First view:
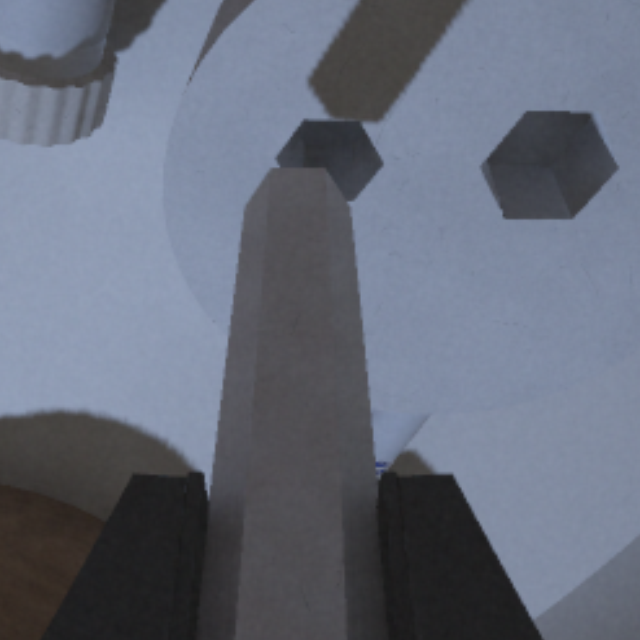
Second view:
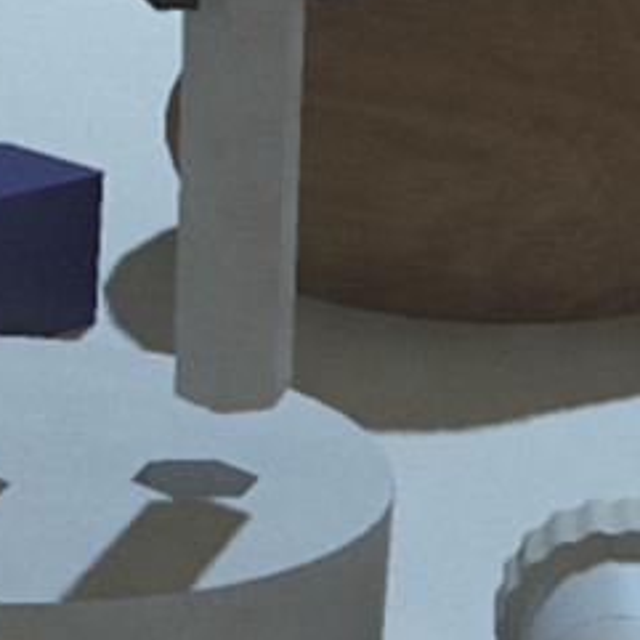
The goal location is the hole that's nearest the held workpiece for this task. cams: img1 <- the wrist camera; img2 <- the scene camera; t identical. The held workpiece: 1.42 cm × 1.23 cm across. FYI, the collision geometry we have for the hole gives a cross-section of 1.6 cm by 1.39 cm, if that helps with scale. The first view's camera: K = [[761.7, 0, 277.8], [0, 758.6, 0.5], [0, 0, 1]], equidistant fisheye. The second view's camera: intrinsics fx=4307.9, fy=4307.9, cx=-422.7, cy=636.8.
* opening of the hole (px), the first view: (329, 161)
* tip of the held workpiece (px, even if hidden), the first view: (297, 204)
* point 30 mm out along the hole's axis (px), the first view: (324, 301)
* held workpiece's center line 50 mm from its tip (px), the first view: (293, 514)
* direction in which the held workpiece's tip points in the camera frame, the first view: [0.03, -0.30, 0.96]
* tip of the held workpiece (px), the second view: (232, 395)
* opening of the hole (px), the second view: (195, 478)
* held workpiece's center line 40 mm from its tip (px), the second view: (241, 73)
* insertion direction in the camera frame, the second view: [0.00, 0.93, 0.37]
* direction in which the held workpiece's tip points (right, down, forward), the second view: [0.04, 0.90, 0.43]
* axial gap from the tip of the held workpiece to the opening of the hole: 10.1 mm
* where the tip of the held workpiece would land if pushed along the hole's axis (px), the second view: (227, 475)
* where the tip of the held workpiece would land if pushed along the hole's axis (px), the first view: (301, 164)
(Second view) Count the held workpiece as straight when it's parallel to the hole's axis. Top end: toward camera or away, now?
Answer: toward
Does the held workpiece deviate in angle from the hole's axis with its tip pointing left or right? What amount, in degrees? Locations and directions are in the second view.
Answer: right, 2°
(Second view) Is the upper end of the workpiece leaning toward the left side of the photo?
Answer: Yes
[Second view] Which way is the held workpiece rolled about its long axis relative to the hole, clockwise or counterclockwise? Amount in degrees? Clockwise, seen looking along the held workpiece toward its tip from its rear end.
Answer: counterclockwise, 2°
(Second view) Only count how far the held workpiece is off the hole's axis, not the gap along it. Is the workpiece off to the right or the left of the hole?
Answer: It's off to the right.
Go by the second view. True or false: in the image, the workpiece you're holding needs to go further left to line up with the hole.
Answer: True
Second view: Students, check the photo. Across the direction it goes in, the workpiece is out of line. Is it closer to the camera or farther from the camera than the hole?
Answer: Farther
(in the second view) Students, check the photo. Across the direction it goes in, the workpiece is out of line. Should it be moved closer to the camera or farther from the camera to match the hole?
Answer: Closer
